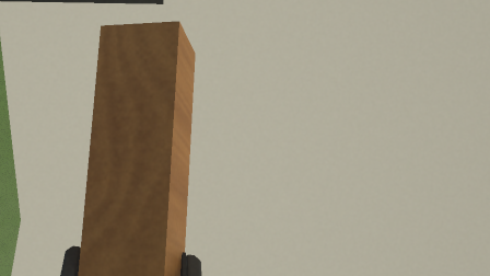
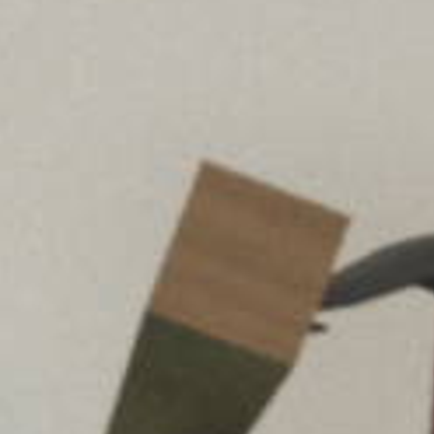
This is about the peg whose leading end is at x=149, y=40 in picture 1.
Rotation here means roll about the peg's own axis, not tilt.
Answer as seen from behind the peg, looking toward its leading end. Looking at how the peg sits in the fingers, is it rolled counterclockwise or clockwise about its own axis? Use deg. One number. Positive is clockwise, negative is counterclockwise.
-16
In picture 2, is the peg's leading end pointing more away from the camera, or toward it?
Toward
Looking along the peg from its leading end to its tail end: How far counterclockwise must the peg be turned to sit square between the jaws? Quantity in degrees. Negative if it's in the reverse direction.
+16
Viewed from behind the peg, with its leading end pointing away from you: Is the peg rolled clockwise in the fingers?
No
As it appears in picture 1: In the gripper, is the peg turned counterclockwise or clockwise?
Counterclockwise
